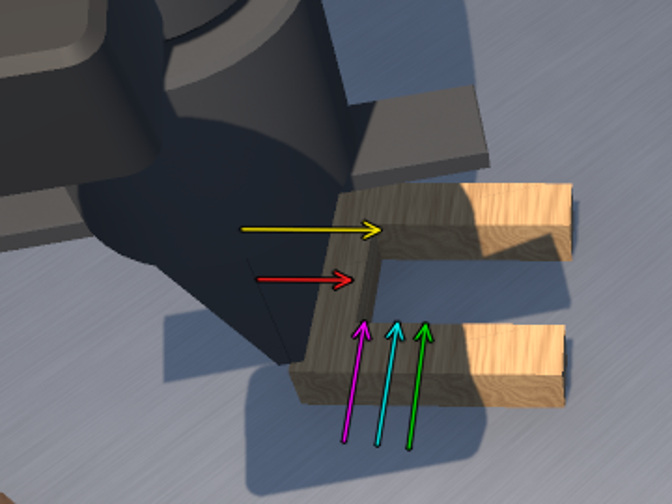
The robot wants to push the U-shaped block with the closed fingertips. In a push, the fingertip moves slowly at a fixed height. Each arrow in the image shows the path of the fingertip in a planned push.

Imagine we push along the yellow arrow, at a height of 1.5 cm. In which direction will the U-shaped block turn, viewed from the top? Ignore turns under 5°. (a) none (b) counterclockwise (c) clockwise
c
